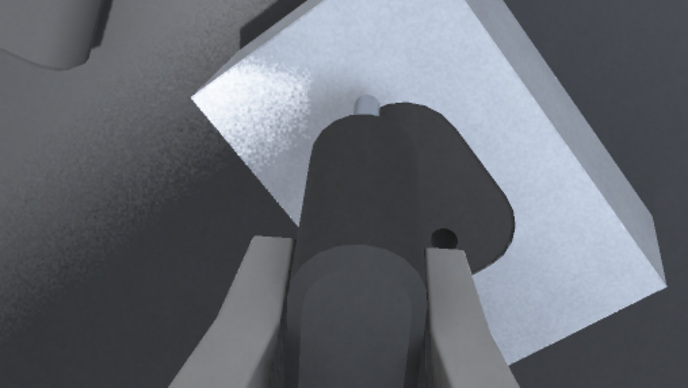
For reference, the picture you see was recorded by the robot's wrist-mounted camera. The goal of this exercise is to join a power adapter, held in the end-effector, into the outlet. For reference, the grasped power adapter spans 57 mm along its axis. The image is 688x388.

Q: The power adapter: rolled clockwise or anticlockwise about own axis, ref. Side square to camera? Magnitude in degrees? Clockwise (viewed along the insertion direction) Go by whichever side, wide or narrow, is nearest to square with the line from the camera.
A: 1 degree clockwise
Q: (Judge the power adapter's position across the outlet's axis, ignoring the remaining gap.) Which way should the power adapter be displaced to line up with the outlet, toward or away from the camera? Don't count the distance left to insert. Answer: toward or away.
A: away
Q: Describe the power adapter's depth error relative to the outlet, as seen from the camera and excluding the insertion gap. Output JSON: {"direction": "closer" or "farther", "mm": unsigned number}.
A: {"direction": "closer", "mm": 7.3}
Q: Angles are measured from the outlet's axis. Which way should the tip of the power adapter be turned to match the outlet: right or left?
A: Right
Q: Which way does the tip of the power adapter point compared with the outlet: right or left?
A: Left
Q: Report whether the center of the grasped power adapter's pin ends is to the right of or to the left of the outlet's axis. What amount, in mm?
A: 11.5 mm left
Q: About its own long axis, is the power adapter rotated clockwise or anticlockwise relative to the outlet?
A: Clockwise
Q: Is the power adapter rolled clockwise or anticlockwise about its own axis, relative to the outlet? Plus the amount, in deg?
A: 42 degrees clockwise
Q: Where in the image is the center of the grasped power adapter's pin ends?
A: (363, 154)
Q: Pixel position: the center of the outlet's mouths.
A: (414, 201)
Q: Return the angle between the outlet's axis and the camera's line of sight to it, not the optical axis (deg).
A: 28
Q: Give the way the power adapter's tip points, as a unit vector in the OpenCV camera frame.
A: [-0.02, -0.48, 0.88]
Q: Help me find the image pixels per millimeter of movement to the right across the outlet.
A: 5.5
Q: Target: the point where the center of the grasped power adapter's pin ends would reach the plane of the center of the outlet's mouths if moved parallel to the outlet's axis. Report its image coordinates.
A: (367, 145)
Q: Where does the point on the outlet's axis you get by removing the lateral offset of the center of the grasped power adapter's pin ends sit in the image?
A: (410, 212)
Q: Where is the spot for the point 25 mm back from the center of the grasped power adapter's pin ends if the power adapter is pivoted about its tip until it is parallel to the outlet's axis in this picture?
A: (331, 221)
